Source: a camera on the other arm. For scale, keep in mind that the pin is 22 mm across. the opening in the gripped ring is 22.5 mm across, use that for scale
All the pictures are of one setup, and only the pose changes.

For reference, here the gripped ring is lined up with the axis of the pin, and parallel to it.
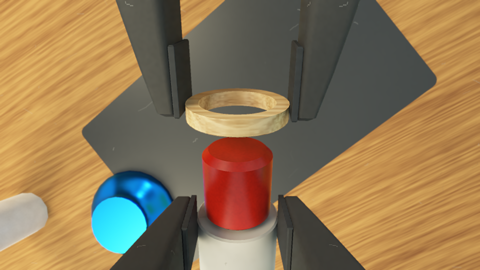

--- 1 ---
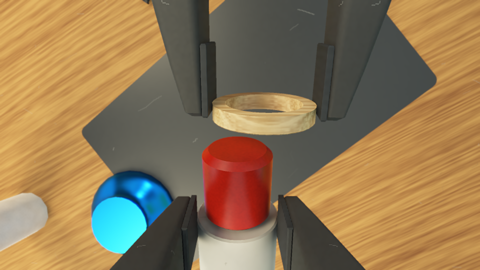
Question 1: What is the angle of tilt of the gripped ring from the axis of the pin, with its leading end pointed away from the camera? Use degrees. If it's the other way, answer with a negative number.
-4

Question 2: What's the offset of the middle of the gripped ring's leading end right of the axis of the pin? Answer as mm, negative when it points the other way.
+8

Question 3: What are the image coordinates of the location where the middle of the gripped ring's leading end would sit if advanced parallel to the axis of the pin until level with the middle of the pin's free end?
[262, 148]

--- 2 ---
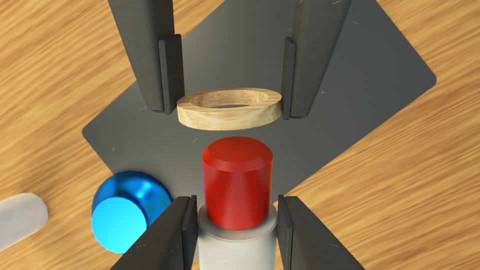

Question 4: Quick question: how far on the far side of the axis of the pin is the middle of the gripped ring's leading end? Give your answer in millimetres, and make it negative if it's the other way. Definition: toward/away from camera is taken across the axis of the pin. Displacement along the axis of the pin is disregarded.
0

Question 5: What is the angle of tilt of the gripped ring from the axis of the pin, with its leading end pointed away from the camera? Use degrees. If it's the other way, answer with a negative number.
-4

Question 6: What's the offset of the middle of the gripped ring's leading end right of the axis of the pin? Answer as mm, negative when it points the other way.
-2

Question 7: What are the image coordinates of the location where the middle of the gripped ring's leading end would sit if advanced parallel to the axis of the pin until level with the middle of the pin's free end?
[230, 148]

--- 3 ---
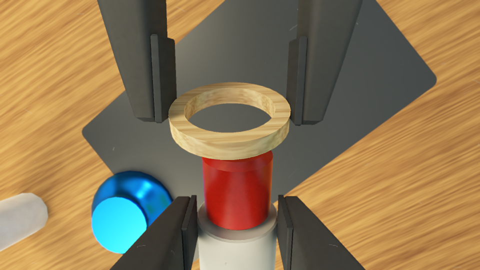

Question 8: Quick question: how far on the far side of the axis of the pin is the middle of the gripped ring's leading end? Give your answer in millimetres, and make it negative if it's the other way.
-12

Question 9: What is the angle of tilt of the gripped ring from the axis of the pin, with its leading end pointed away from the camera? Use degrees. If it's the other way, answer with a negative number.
+11

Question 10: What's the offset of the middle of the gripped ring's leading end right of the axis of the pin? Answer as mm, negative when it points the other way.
-2

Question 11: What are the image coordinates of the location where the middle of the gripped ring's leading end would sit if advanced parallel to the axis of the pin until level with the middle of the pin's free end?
[230, 166]

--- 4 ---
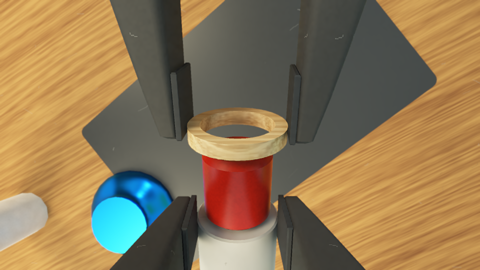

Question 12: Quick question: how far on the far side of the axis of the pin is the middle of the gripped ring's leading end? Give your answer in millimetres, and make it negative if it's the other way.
0

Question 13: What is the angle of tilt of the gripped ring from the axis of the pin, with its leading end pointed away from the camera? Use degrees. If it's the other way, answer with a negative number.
0

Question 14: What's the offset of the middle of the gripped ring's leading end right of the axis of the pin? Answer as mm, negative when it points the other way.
0

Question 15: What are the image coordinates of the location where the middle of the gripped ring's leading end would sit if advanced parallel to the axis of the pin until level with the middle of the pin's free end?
[237, 147]

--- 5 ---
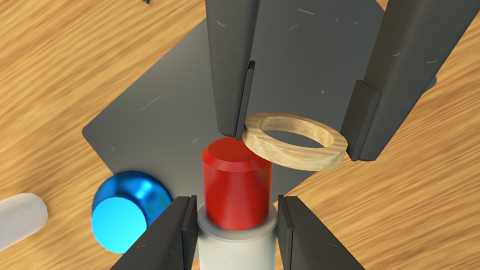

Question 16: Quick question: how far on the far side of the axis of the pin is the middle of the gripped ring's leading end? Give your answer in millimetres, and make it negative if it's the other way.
-2

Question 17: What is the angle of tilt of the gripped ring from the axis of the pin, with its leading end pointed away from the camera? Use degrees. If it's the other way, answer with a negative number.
-2

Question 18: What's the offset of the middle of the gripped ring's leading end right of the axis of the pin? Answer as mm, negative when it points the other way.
+16

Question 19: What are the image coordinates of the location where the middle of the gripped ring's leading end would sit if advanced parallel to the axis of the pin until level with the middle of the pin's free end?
[290, 152]

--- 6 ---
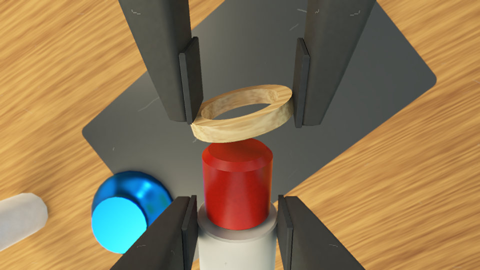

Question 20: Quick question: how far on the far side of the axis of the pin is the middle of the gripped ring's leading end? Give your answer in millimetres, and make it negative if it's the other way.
-2

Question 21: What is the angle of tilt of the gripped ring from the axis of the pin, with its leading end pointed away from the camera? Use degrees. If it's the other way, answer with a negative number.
+1

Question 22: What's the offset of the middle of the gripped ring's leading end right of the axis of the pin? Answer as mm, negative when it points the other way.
+2

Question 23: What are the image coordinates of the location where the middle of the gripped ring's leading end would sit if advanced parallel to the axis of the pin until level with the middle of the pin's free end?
[243, 150]

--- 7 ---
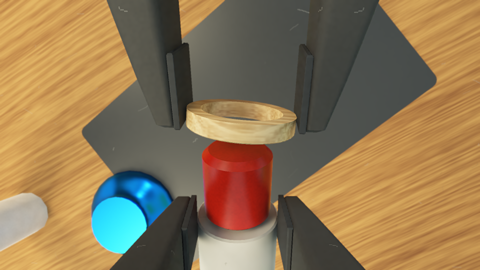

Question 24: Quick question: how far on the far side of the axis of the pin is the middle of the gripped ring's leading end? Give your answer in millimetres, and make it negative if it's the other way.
-6

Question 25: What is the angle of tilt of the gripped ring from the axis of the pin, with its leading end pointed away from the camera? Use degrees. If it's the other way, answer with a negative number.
-7

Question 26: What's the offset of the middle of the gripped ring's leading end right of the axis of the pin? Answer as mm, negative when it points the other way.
+1

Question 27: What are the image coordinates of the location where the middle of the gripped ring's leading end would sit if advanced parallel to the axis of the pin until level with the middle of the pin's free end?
[240, 157]
